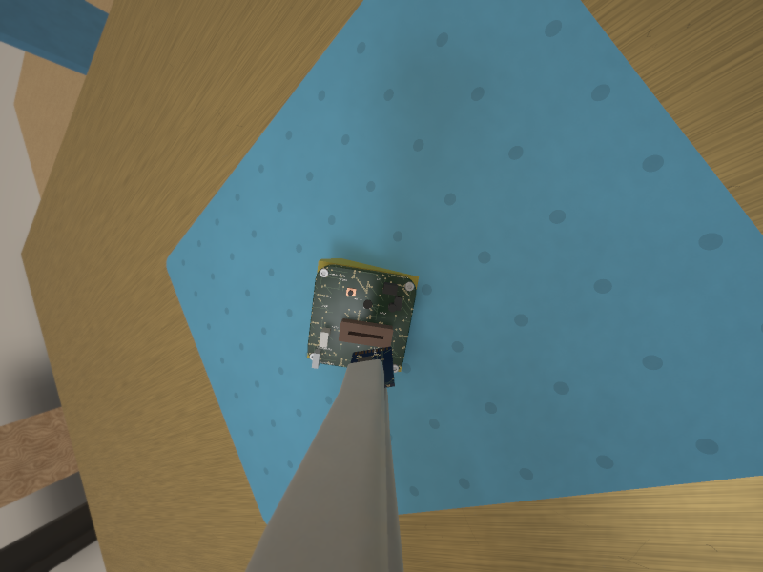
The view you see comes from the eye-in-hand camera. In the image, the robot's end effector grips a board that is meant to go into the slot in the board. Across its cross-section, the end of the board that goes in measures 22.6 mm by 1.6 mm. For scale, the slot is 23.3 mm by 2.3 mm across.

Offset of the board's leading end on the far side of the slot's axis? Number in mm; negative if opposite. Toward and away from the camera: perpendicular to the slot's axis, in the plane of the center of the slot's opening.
0.0
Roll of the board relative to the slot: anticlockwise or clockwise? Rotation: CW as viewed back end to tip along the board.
anticlockwise
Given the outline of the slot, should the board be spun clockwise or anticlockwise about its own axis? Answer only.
clockwise
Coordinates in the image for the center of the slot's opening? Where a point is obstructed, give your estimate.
[365, 335]
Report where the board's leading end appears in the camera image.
[372, 350]
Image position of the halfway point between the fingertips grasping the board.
[367, 381]
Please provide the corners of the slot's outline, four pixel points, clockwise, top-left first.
[348, 330], [383, 336], [383, 339], [347, 334]
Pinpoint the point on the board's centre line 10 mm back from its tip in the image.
[371, 358]
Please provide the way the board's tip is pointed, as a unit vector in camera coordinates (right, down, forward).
[0.00, -0.24, 0.97]
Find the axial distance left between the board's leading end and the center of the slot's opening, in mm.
22.0 mm
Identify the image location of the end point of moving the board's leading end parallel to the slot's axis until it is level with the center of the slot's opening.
[373, 336]
